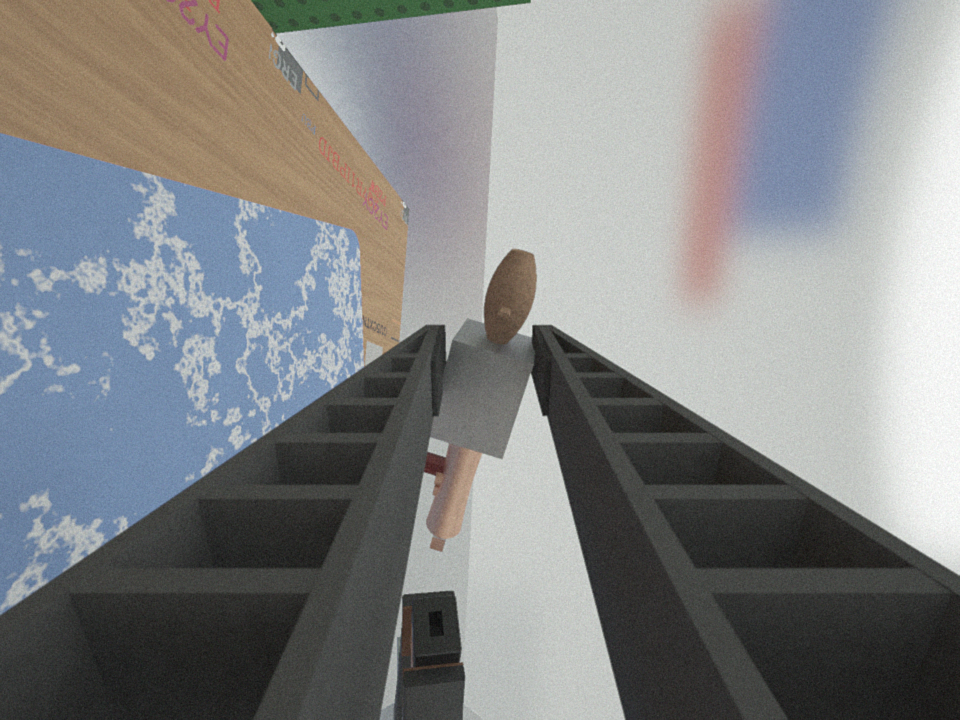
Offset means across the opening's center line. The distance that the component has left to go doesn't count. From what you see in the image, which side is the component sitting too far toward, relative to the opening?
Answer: The left
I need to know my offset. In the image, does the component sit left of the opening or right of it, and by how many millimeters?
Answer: Left of it, 1.4 mm
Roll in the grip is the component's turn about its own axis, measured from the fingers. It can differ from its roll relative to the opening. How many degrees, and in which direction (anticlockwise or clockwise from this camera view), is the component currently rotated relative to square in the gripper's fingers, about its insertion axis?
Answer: 8°, clockwise
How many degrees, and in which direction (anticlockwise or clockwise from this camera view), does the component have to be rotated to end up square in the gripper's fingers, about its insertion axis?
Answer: 8°, anticlockwise
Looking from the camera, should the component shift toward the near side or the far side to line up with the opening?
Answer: Near side
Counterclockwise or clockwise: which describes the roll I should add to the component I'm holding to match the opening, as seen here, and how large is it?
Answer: Counterclockwise, 19°.
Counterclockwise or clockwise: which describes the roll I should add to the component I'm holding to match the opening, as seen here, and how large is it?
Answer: Counterclockwise, 19°.
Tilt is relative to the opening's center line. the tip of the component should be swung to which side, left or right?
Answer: right
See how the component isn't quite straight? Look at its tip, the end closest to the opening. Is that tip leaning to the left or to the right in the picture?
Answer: Left
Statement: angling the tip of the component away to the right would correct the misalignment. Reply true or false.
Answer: true
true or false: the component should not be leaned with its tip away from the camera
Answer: false
